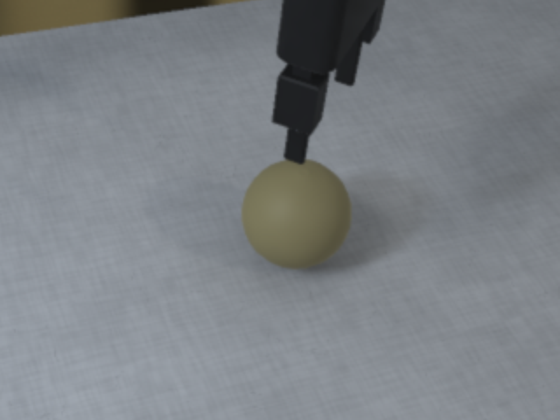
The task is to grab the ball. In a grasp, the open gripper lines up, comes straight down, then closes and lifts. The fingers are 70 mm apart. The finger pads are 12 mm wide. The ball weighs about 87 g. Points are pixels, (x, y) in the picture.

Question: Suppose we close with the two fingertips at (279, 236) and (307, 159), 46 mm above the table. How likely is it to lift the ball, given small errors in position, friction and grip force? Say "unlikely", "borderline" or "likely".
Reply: borderline
